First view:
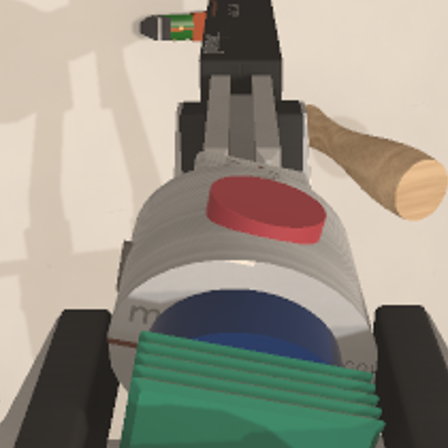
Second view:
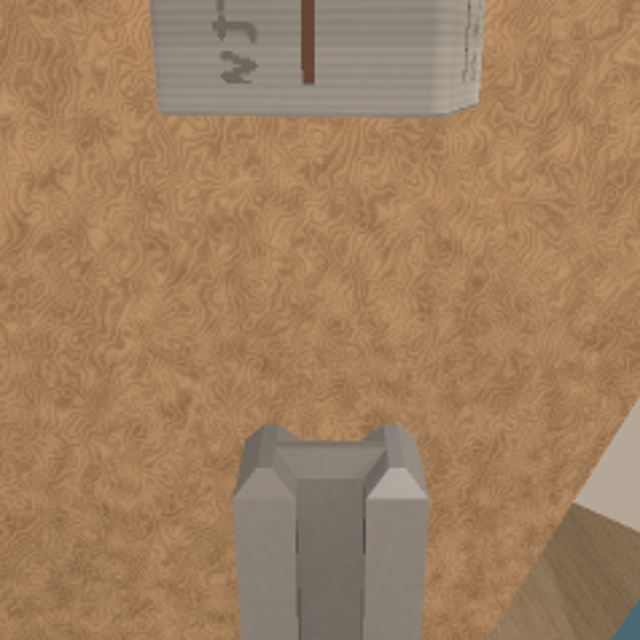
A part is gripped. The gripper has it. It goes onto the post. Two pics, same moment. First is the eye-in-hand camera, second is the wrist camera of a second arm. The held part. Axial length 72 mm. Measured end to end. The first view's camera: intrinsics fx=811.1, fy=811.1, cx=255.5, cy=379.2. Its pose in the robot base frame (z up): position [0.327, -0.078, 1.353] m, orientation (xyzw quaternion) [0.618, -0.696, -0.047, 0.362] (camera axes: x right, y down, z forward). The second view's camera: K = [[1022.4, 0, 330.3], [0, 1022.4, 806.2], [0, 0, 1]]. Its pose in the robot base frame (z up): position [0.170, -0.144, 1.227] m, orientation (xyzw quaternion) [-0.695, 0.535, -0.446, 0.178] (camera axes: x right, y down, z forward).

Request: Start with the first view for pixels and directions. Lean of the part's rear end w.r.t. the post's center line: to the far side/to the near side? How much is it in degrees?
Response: 0°

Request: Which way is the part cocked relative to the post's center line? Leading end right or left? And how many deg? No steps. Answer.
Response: 0°

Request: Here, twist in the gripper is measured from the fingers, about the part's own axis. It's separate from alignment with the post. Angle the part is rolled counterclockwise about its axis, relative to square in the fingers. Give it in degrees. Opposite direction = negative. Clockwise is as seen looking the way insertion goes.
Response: -13

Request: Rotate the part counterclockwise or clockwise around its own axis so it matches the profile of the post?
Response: counterclockwise

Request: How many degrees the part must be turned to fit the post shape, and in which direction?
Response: 13° counterclockwise

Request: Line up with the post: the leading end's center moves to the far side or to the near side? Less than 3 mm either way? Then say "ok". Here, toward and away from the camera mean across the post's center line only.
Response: far side
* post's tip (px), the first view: [242, 188]
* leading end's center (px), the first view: [242, 214]
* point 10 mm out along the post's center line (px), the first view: [242, 206]
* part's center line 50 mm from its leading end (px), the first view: [244, 359]
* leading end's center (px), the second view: [328, 110]
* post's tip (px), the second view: [330, 444]
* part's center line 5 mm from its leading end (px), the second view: [328, 29]
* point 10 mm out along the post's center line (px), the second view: [330, 322]
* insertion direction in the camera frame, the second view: [0.00, 0.80, 0.59]
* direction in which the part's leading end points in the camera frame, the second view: [0.00, 0.80, 0.59]
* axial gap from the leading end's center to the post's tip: 24.3 mm
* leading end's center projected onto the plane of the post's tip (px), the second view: [329, 429]
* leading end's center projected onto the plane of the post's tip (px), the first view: [241, 168]

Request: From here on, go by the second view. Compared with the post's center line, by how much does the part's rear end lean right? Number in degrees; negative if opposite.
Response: 0
